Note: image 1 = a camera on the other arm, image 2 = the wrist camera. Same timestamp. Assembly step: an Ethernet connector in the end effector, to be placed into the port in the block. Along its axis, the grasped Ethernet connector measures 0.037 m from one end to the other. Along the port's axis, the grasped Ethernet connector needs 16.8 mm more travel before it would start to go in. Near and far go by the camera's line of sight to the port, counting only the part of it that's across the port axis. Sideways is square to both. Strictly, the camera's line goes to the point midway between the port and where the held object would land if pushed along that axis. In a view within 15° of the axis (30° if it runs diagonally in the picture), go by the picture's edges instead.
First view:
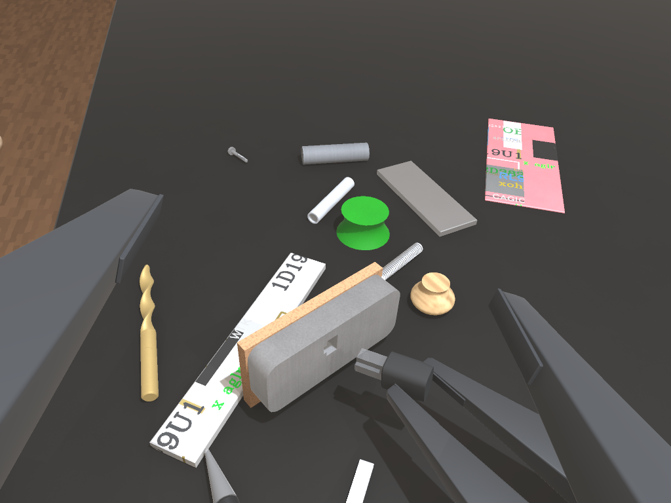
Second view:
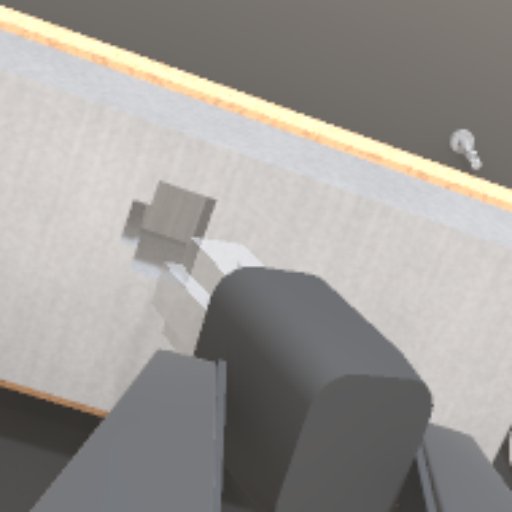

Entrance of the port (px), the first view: [332, 345]
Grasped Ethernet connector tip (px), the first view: [359, 359]
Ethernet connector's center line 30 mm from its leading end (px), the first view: [414, 379]
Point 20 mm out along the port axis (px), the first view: [357, 369]
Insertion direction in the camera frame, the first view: [-0.65, -0.52, 0.55]
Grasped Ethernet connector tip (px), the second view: [201, 287]
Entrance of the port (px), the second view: [172, 235]
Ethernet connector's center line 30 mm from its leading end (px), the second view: [319, 418]
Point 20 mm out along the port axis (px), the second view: [162, 301]
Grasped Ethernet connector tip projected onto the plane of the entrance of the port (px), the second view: [206, 233]
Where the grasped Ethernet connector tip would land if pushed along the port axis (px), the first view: [337, 339]
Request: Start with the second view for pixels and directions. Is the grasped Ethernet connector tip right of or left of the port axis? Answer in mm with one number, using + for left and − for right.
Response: -4.0
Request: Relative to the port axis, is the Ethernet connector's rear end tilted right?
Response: Yes
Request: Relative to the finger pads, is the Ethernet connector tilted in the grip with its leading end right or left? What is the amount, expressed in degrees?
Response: Left, 23°
